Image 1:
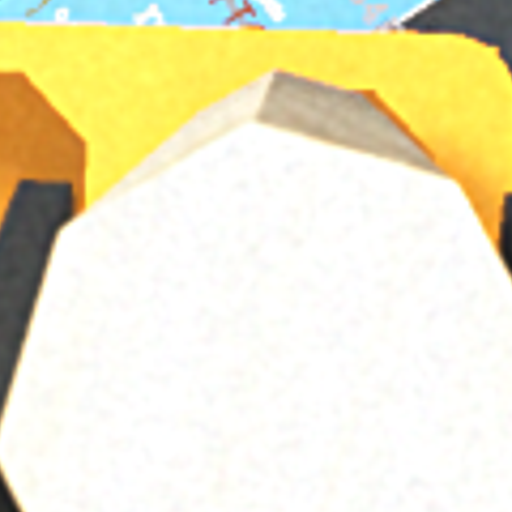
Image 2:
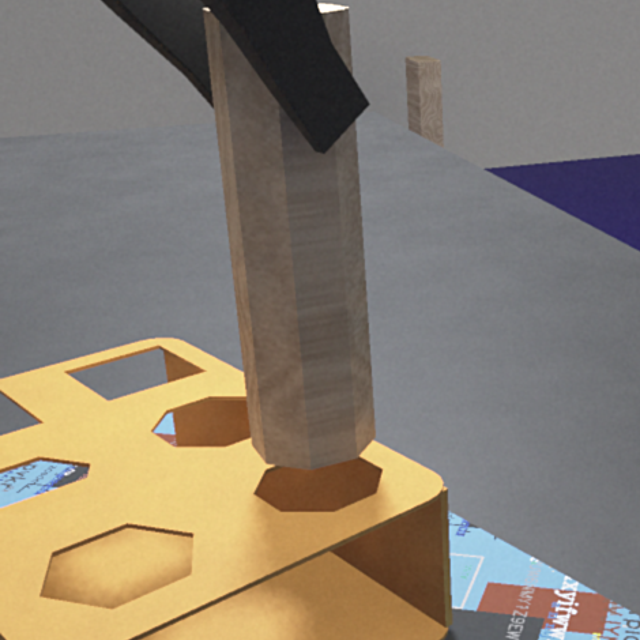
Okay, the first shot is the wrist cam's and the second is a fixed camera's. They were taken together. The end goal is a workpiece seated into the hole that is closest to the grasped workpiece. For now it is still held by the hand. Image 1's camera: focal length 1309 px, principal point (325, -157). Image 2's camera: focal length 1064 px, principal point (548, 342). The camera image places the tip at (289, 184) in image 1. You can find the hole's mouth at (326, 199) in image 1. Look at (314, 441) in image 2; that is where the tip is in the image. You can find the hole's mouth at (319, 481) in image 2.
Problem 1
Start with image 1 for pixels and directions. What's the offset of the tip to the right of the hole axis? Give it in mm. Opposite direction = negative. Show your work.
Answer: Tip at (289, 184), hole at (326, 199)
Gap along the axis ≈ 10.4 mm
Pushed straight in, it lands at (289, 177)
Its miss has a component of 37.6 px to the left
Scale that way ≈ 5.73 px/mm
Offset = 37.6 / 5.73 = 6.6 mm
So: -6.6
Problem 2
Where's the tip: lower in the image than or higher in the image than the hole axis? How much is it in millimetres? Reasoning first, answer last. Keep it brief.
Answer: Tip at (289, 184), hole at (326, 199)
Gap along the axis ≈ 10.4 mm
Pushed straight in, it lands at (289, 177)
Its miss has a component of 21.5 px toward the top of the picture
Scale that way ≈ 5.89 px/mm
Offset = 21.5 / 5.89 = 3.7 mm
So: higher, 3.7 mm
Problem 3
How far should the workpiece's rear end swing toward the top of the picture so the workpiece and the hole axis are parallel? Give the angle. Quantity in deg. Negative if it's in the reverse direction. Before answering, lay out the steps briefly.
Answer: Tip at (289, 184)
50 mm back along its center line: (287, 230)
If it were straight, that would be at (287, 230)
The difference has a component of 0.0 px toward the top of the picture
At about 8.01 px/mm, that's 0.0 / 8.01 = 0.0 mm
Its rear end leans asin(0.0 / 50) = 0° that way
So: 0
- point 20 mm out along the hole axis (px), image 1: (329, 215)
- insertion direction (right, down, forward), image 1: [-0.02, 0.14, 0.99]
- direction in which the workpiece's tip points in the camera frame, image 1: [-0.02, 0.14, 0.99]
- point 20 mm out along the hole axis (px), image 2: (314, 423)
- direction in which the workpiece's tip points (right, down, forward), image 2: [0.00, 0.93, 0.37]
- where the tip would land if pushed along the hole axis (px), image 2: (316, 470)
